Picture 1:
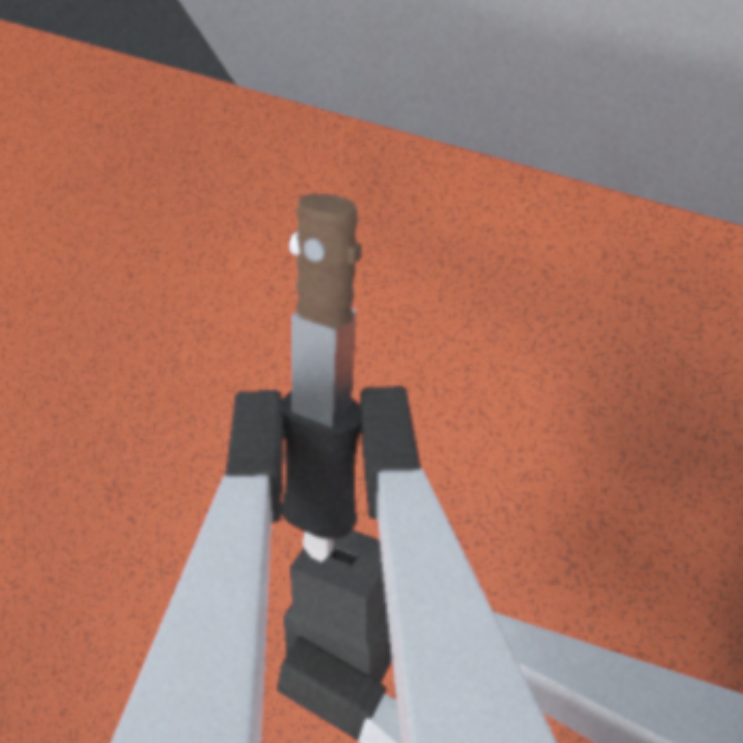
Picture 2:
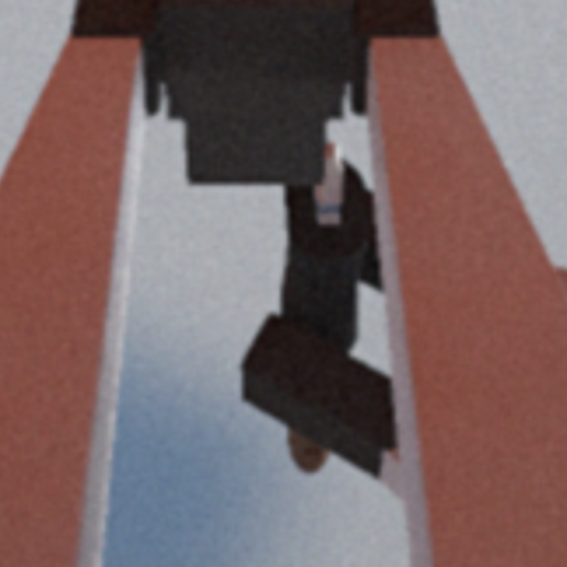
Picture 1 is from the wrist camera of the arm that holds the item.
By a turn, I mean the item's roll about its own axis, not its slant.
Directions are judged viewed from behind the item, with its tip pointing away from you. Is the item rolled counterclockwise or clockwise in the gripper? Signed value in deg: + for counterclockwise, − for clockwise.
-31
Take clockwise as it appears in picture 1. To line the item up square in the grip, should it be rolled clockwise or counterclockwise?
counterclockwise
